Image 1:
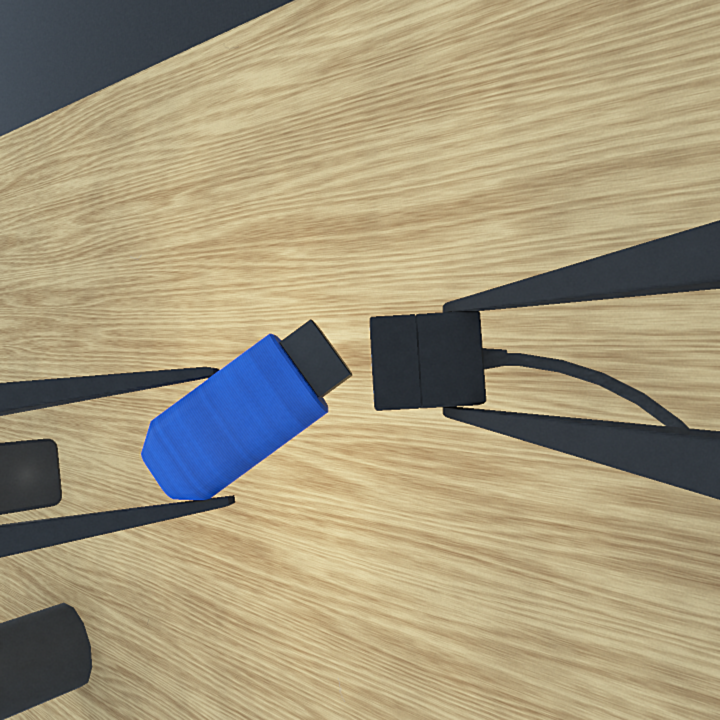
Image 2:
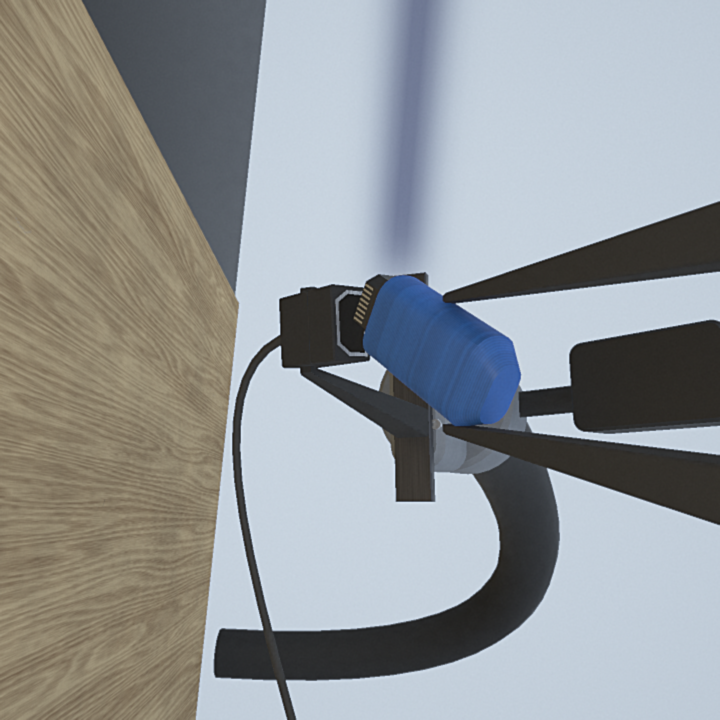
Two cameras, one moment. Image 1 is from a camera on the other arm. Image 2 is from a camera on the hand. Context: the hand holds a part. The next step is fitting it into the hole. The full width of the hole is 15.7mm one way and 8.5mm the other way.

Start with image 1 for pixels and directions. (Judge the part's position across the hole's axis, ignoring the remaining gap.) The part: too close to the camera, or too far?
Too far
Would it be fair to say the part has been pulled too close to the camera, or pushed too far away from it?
pushed
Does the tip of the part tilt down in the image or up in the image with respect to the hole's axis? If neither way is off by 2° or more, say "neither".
Up
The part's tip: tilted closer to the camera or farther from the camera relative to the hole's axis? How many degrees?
0°
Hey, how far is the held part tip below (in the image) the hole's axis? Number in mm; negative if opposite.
-4
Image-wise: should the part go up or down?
Down
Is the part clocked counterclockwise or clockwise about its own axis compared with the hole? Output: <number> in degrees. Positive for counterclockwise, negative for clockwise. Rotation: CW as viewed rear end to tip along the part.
0
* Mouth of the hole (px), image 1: (372, 365)
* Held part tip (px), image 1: (333, 347)
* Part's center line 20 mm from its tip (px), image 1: (262, 400)
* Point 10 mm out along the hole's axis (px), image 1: (327, 367)
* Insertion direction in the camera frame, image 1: [1.00, -0.06, -0.03]
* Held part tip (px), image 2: (371, 301)
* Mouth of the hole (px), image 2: (351, 323)
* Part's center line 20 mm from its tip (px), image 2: (417, 335)
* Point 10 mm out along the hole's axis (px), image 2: (377, 318)
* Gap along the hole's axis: 9 mm
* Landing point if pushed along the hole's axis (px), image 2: (349, 306)
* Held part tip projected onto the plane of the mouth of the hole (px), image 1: (371, 345)
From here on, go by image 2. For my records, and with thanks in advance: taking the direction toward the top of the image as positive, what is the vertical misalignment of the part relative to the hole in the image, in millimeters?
+4 mm
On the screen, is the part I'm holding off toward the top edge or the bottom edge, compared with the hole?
top
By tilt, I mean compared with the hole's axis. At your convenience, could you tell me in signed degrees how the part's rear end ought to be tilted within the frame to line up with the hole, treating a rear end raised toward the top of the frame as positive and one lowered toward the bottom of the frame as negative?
+31°
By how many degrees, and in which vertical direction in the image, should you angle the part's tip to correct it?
31° down
